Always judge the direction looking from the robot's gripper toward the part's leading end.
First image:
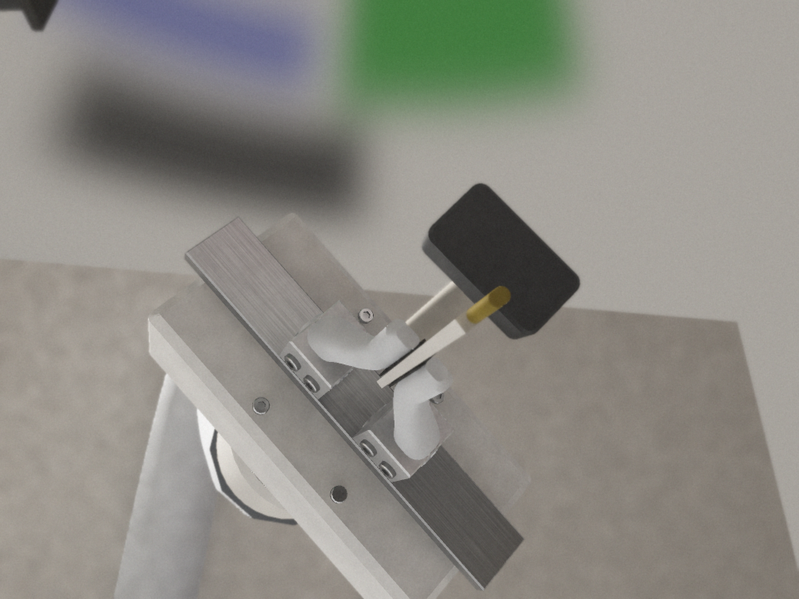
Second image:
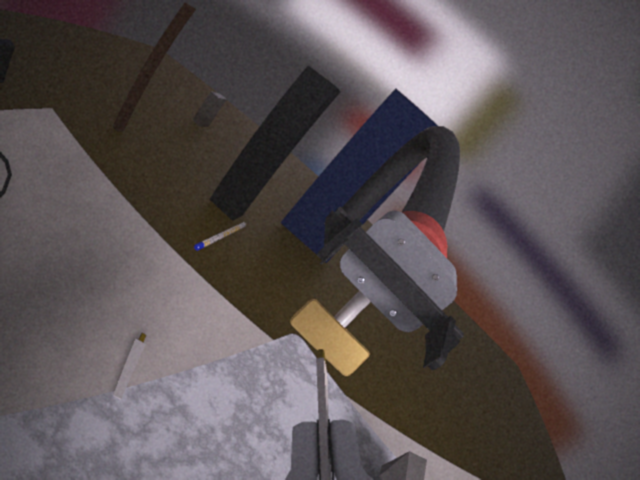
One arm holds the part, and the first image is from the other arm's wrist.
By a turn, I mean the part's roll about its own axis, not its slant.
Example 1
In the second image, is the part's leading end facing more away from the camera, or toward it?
away
